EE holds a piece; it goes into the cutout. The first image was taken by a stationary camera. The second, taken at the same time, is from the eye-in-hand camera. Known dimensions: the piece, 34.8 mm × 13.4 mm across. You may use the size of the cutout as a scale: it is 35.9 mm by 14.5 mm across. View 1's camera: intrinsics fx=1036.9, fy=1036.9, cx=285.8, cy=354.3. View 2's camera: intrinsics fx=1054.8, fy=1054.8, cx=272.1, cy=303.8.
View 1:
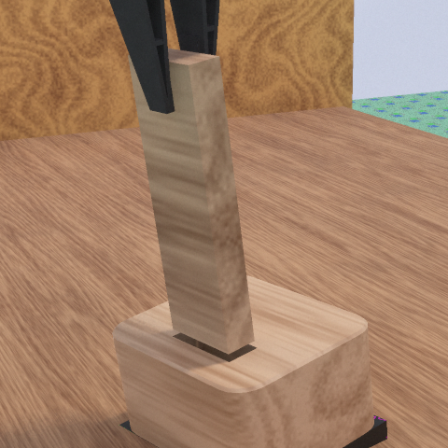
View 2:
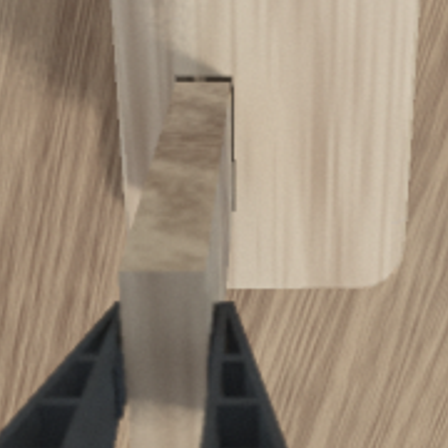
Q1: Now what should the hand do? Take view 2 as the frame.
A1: It's lined up and straight, so push it straight in.

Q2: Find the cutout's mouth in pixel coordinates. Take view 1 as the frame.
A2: (214, 342)

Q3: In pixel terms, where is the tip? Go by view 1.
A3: (213, 334)

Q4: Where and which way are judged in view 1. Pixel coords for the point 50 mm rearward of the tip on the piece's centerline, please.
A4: (195, 216)

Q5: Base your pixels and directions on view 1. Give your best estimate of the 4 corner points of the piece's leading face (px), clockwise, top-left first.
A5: (172, 329), (198, 316), (254, 340), (228, 354)

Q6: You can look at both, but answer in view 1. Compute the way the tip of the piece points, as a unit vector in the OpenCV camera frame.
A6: [0.09, 0.87, 0.48]

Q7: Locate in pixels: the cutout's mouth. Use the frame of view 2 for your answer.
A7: (206, 146)

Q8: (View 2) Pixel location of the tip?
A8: (205, 150)

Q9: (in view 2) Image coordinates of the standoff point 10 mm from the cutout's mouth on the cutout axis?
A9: (203, 158)

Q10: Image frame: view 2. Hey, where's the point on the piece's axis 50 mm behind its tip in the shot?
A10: (191, 226)

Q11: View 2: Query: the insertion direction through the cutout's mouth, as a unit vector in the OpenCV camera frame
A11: [0.00, -0.45, 0.89]

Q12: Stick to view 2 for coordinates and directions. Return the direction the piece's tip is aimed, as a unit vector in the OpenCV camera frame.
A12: [0.00, -0.45, 0.89]

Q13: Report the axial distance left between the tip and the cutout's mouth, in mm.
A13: 3.2 mm

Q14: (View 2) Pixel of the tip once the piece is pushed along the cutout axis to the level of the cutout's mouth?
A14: (206, 146)

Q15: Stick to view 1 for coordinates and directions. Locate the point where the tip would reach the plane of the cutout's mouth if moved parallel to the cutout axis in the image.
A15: (214, 342)
